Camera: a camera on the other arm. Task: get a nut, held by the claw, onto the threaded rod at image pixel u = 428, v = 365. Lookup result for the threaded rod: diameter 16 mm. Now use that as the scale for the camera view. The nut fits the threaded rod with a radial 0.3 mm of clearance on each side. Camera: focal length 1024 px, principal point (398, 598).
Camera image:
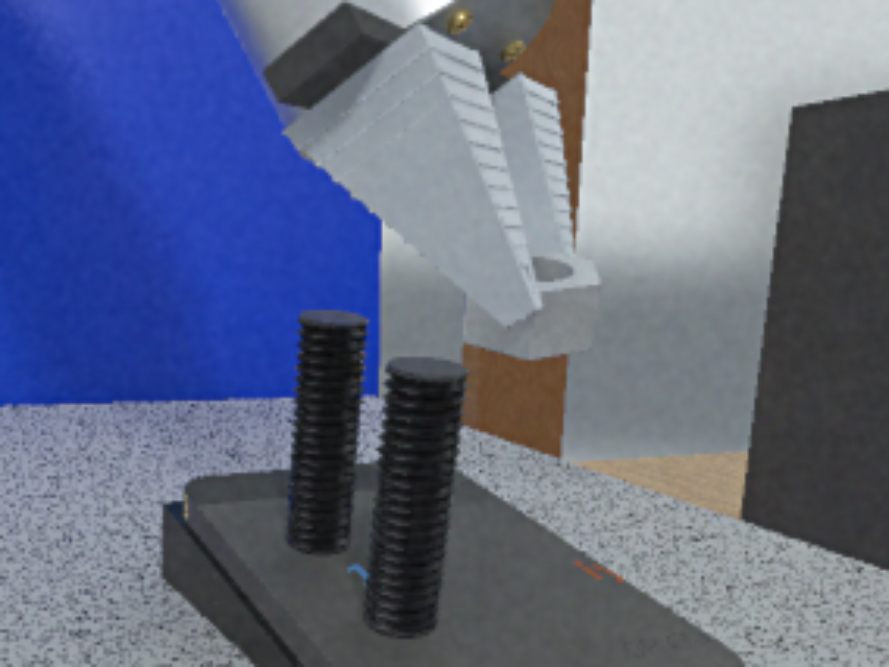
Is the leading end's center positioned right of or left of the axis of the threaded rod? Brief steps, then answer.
Leading end at (524, 334), threaded rod at (428, 365)
Gap along the axis ≈ 2.4 mm
Pushed straight on, it lands at (523, 345)
Its miss has a component of 91.3 px right
Scale that way ≈ 5.1 px/mm
Offset = 91.3 / 5.1 = 17.9 mm
Answer: right
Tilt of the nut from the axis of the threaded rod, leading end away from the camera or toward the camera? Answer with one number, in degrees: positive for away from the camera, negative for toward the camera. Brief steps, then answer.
If it were straight, the nut would be seen about 79° from end-on
It's seen about 70° from end-on
Its rear end leans 79 - 70 = 9° toward the camera, so its leading end points away from the camera
Answer: +9
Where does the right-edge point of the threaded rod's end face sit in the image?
(467, 370)
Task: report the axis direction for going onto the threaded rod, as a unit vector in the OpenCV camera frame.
[-0.10, 0.89, 0.44]
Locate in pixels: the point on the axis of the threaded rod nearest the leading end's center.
(429, 353)
